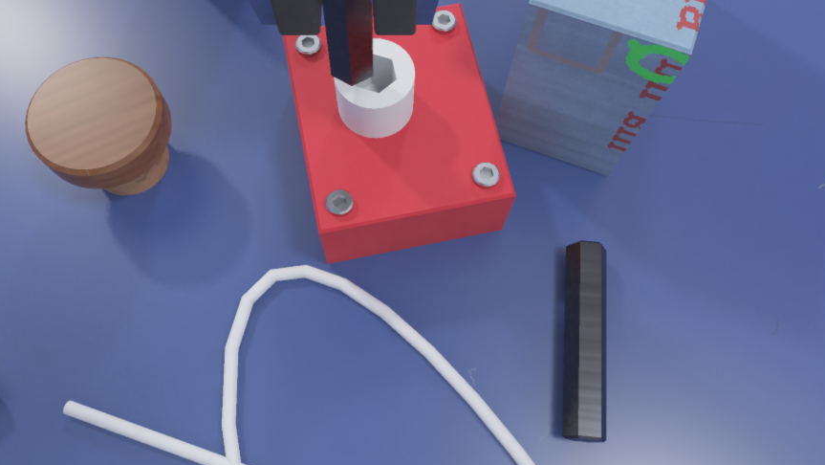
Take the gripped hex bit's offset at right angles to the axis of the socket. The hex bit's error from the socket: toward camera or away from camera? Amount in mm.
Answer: Toward camera, 2 mm.
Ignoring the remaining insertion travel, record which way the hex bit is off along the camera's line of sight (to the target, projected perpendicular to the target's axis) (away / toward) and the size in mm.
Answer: Toward, 2 mm
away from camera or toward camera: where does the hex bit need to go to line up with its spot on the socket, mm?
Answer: away from camera, 2 mm
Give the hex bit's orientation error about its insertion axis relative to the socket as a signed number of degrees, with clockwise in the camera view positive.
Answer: 12°
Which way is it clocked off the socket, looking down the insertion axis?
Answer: Clockwise
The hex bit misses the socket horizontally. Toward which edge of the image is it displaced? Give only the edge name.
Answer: left
